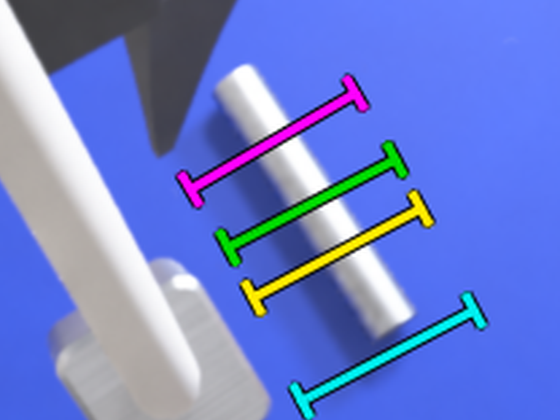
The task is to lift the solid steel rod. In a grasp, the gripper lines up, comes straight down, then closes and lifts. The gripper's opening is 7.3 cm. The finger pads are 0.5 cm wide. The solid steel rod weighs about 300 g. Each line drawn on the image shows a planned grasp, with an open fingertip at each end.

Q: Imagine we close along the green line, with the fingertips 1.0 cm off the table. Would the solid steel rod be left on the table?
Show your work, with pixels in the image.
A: Open fingertips: (228, 247) and (395, 159)
Way in: clear.
The fingers overlap it by 1.1 cm from their tips.
Width at the pads: 2.0 cm
Once gripped, the pads press on it head-on.
Weight: about 300 g
Center of mass: (312, 202), 0.0 cm horizontally from the middle of where it's gripped
The pads can hold that.
Answer: No
